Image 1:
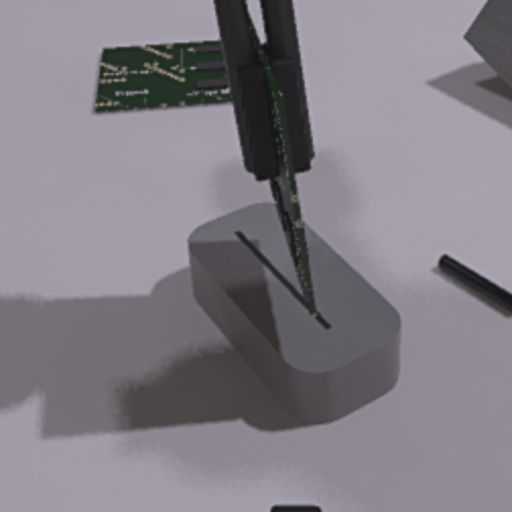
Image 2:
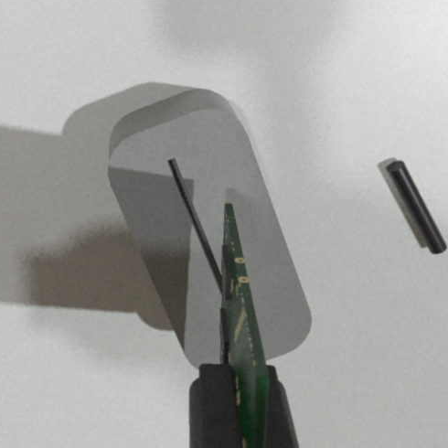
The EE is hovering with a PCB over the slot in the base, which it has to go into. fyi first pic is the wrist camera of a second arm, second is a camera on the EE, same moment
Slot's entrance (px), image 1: (280, 277)
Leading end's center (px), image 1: (295, 258)
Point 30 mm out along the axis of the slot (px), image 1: (275, 185)
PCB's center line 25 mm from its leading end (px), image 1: (281, 177)
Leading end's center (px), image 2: (225, 301)
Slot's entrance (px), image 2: (205, 246)
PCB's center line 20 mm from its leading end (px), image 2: (232, 355)
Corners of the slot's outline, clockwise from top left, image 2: (166, 161), (174, 158), (241, 324), (233, 327)
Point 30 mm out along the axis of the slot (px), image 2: (225, 322)
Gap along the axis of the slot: 11.7 mm
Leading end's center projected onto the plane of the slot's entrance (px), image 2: (217, 273)
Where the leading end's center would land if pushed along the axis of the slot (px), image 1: (296, 293)
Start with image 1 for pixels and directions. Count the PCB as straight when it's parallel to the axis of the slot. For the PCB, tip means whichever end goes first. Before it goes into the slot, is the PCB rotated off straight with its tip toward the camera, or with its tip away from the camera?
It's rotated with its tip toward the camera.
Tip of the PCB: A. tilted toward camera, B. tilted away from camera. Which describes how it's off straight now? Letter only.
A
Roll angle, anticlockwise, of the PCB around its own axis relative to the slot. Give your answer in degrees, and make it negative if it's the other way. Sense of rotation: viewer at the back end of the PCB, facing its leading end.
-21
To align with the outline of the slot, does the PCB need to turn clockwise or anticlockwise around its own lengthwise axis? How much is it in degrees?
Anticlockwise, 21°
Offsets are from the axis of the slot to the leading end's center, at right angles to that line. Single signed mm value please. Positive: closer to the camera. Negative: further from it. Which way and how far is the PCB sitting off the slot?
6.7
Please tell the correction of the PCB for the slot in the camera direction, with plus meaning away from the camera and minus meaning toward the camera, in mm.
+6.7 mm
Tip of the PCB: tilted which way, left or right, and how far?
5° to the right
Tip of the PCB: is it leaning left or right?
Right.
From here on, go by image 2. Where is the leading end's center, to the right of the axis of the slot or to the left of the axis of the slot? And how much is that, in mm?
Right, 1.0 mm
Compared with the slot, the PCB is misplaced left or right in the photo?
Right
